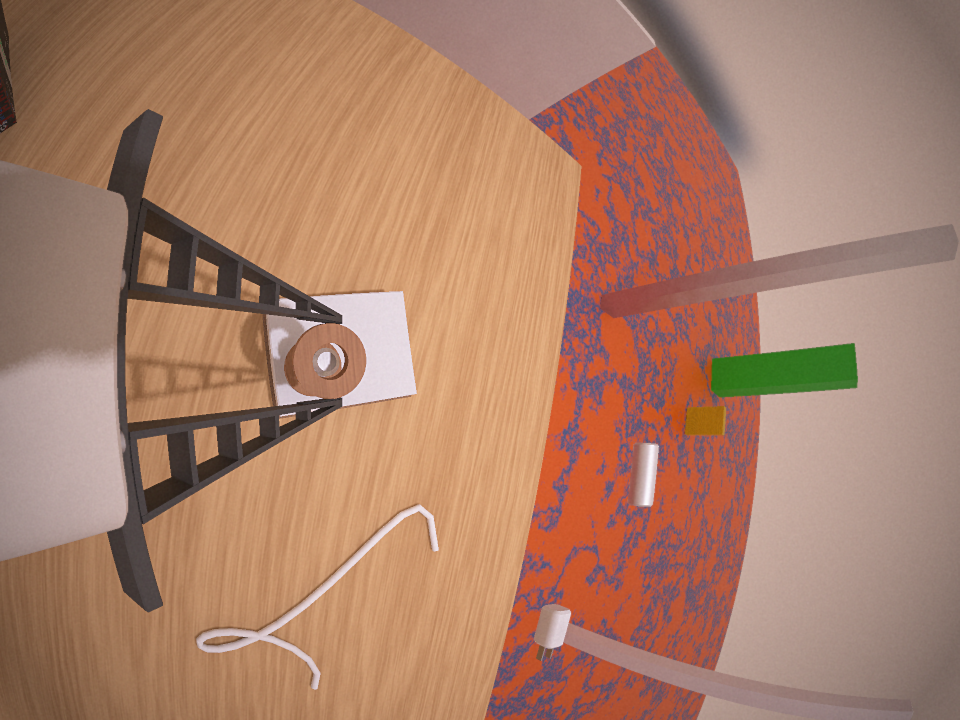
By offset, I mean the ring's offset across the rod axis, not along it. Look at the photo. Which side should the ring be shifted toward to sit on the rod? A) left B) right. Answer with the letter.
B

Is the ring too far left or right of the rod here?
left

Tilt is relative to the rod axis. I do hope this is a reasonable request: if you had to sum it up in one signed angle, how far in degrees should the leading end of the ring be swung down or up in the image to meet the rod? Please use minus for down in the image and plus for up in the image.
-10°

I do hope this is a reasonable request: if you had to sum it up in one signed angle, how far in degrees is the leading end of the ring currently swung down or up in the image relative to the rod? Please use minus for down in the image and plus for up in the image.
+10°
